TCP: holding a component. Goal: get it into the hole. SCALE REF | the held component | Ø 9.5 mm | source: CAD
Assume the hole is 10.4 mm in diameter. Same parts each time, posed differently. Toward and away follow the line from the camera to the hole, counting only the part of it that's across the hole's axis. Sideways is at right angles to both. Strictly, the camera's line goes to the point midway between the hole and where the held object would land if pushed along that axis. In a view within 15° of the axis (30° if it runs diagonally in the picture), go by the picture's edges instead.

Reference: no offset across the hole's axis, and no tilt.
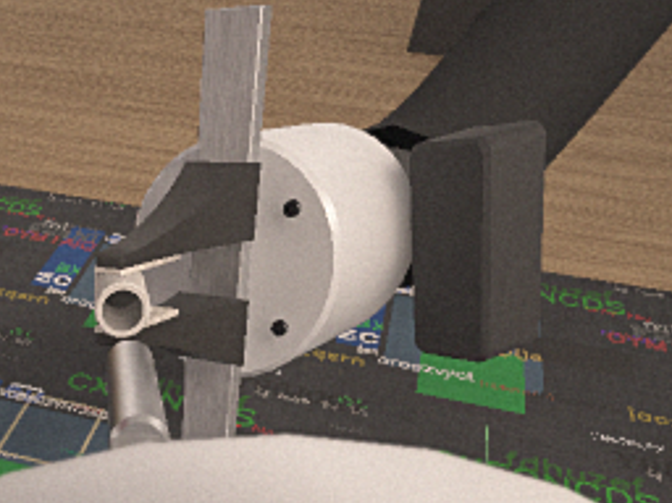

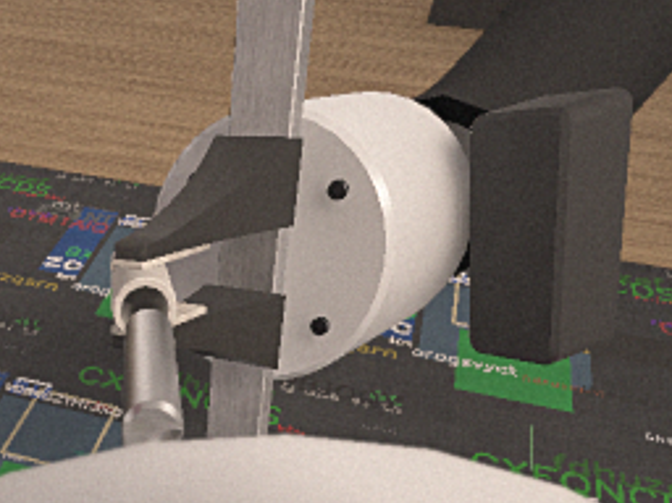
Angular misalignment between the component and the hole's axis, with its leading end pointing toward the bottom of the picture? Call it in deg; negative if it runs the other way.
-4
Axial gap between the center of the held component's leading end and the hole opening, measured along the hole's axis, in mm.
Hard to tell when looking along the axis: about 3 to 24 mm. A side view would settle it.

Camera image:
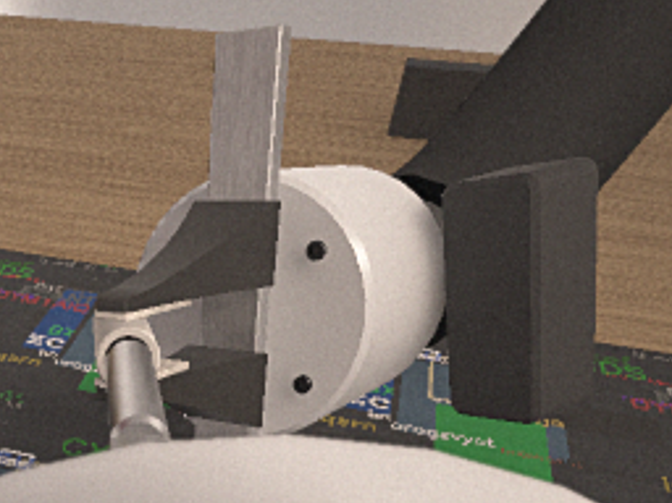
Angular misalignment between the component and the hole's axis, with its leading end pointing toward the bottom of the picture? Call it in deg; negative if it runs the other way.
-4
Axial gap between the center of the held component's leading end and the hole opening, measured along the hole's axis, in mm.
Hard to tell when looking along the axis: about 0 to 17 mm. A side view would settle it.

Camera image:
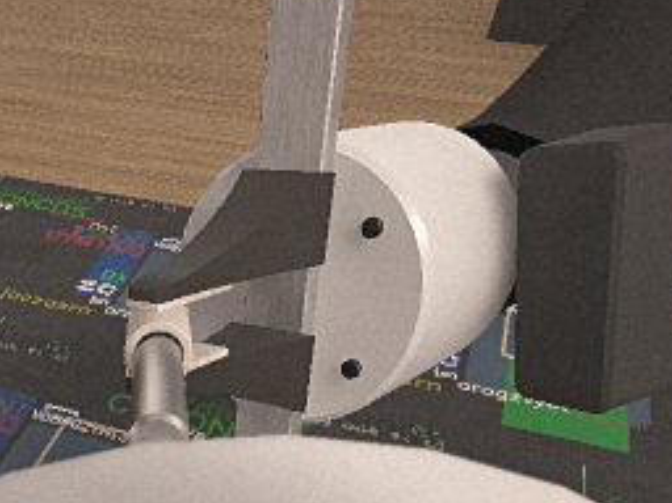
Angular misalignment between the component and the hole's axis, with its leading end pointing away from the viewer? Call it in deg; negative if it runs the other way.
0
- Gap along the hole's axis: 1.8 mm

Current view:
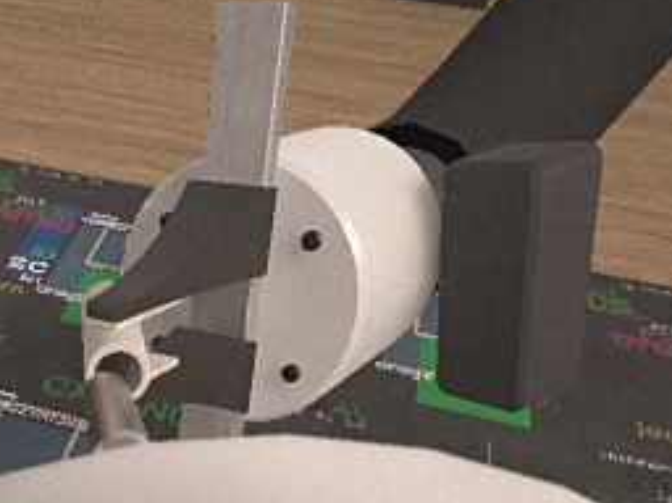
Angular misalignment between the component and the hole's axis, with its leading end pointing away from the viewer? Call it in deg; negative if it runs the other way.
+8
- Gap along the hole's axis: 5.9 mm

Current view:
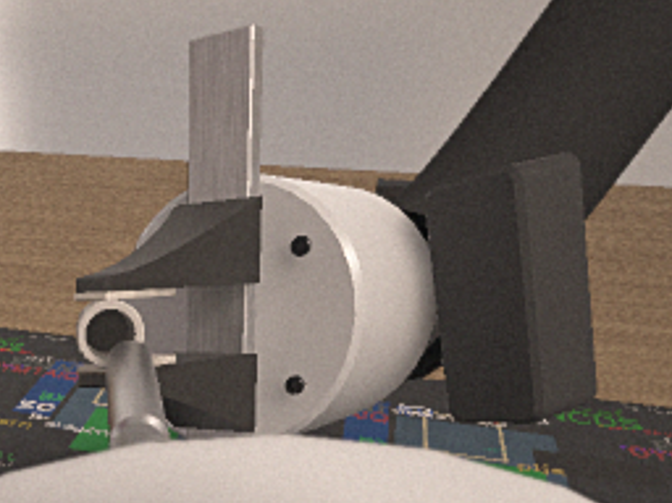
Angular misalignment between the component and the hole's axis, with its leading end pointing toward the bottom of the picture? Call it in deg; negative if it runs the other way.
-12
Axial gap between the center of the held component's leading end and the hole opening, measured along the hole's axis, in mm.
Hard to tell when looking along the axis: about 0 to 9 mm. A side view would settle it.

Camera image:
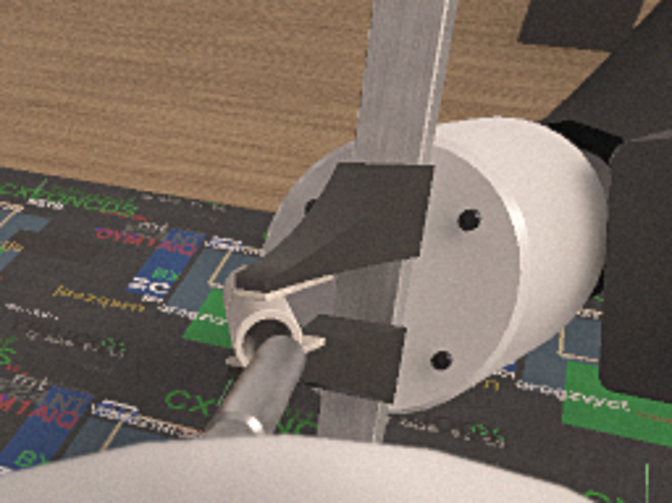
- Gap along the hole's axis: 12.3 mm

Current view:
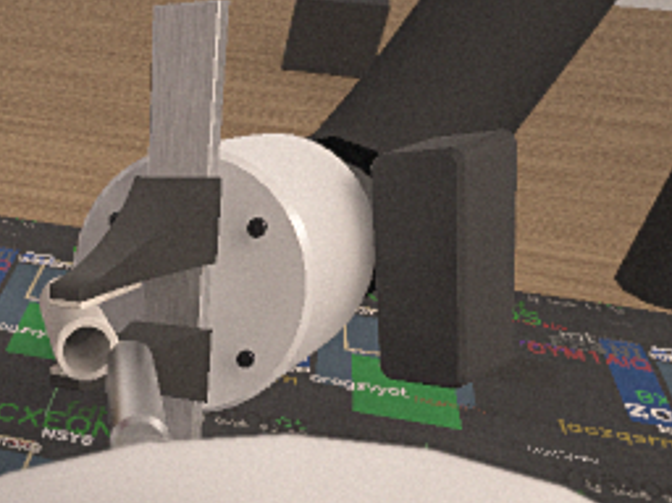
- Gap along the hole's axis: 11.0 mm
